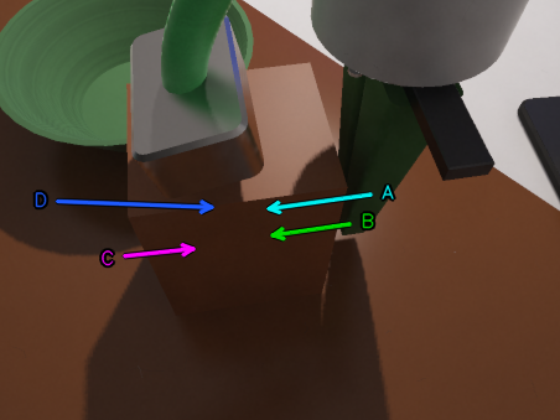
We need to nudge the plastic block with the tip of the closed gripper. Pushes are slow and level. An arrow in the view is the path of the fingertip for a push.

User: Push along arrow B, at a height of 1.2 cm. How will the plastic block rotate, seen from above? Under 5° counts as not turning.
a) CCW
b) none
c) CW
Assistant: b
